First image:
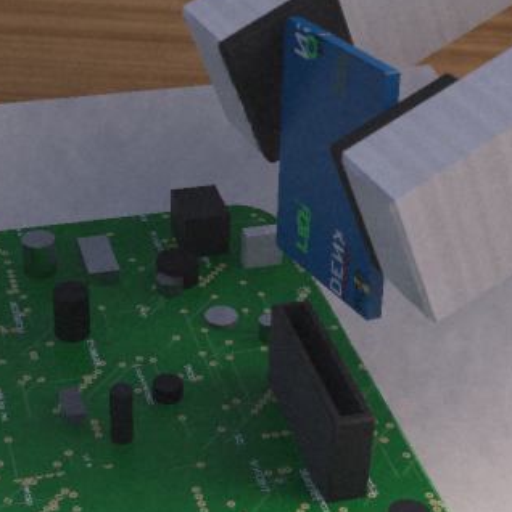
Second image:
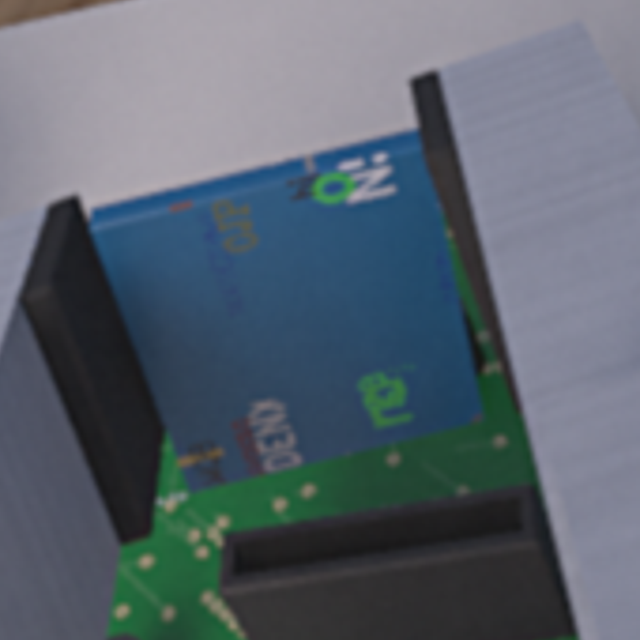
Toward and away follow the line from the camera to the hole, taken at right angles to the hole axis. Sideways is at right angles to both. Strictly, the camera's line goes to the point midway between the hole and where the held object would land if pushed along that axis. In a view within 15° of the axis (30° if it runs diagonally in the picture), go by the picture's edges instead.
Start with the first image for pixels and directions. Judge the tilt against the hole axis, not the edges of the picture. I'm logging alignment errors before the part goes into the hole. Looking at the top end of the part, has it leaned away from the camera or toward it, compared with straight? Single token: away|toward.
away
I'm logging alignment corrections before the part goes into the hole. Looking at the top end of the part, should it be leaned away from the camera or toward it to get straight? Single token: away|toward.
toward
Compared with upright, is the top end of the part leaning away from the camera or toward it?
away
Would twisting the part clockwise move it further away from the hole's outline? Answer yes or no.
No
